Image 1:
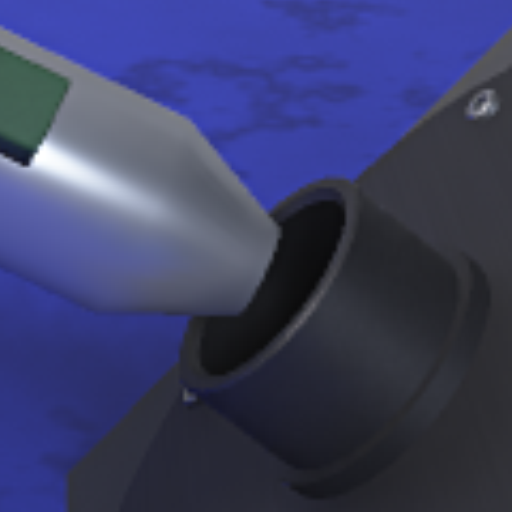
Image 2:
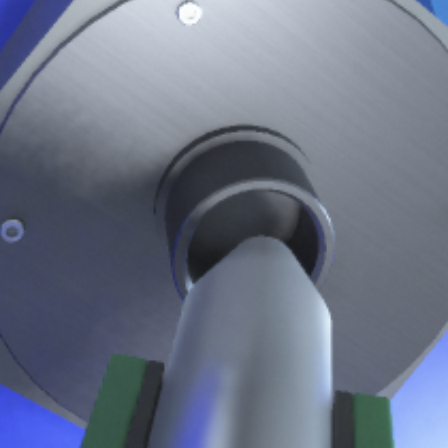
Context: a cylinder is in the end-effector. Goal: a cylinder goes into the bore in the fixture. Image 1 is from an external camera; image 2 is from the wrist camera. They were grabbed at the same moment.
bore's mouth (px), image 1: (264, 281)
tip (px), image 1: (257, 271)
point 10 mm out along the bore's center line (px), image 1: (203, 233)
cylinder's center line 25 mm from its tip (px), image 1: (69, 181)
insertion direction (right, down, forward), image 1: [0.75, 0.58, 0.32]
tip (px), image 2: (263, 262)
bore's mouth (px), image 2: (255, 256)
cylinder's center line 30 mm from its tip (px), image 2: (246, 399)
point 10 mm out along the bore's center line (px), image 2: (266, 289)
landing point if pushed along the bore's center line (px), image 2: (261, 256)
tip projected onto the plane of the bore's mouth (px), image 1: (269, 280)
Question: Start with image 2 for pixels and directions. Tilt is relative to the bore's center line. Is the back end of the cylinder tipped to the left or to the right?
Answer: left
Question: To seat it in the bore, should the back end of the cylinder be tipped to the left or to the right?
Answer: right
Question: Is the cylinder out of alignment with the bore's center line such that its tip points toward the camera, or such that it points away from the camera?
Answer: toward
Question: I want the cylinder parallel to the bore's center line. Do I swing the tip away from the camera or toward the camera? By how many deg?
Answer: away, 2 degrees
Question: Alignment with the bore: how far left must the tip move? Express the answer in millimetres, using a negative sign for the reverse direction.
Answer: 1.2
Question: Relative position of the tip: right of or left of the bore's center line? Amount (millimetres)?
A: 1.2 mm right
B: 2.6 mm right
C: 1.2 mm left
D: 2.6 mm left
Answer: A
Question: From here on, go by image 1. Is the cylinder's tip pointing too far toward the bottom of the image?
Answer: No
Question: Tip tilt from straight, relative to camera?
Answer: 13° toward the camera.
